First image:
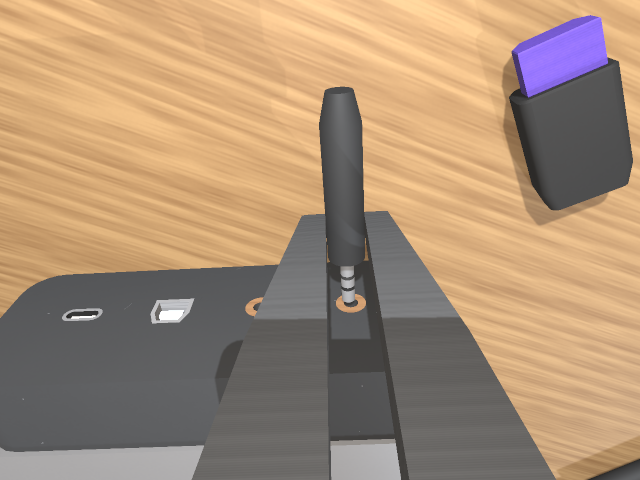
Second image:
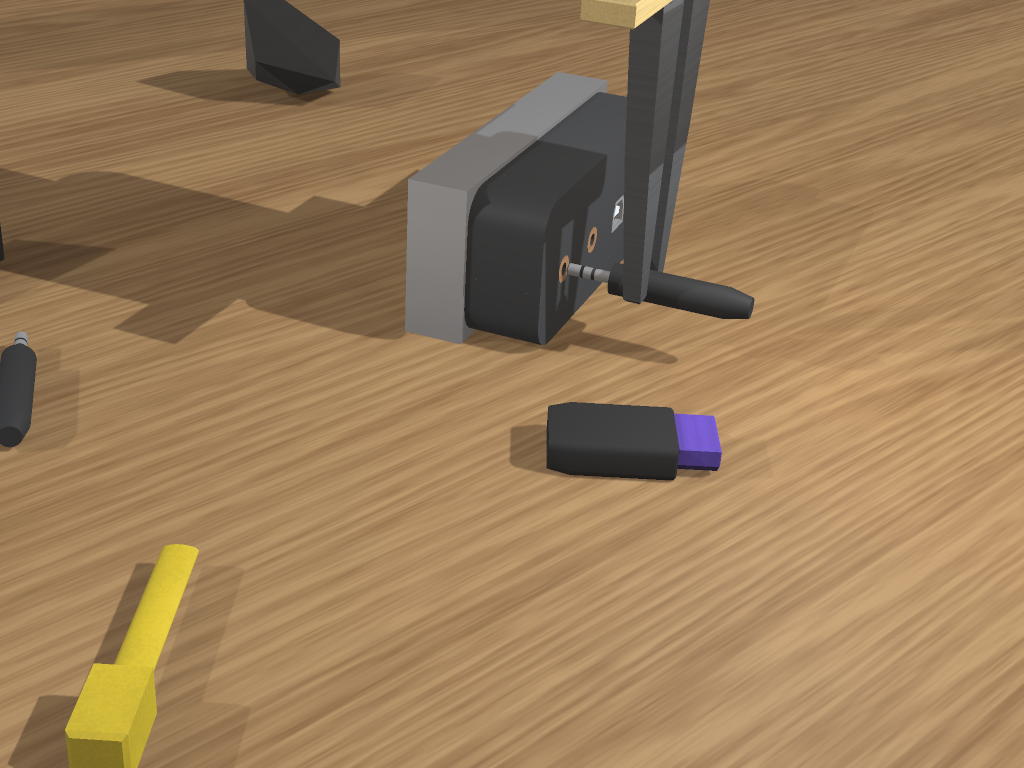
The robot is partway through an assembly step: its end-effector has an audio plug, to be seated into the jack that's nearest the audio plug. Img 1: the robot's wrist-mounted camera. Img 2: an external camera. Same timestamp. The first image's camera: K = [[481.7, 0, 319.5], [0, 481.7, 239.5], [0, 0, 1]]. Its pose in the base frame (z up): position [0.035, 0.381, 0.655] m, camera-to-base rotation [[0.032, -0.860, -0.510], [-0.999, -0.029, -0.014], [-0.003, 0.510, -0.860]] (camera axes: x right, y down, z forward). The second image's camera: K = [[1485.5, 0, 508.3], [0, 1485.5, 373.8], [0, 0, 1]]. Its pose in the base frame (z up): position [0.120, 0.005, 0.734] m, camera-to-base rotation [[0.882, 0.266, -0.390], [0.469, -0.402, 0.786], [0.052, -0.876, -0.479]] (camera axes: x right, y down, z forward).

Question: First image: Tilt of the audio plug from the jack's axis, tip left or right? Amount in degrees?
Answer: 0.5° right
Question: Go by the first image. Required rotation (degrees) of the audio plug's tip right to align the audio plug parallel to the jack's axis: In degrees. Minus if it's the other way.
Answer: -0.5
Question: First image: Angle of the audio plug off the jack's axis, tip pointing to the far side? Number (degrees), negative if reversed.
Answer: 0.0
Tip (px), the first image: (348, 299)
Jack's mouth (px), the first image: (350, 302)
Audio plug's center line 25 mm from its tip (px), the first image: (344, 218)
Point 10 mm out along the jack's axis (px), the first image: (349, 272)
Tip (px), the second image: (568, 268)
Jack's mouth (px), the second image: (563, 269)
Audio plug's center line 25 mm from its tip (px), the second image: (648, 285)
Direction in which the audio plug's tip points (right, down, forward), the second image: [-0.92, -0.22, 0.31]
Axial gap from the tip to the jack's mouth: 1.2 mm
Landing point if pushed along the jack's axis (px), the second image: (564, 267)
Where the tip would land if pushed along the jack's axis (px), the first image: (348, 303)
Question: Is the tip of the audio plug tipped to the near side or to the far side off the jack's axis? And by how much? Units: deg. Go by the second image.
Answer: 0.5° to the near side
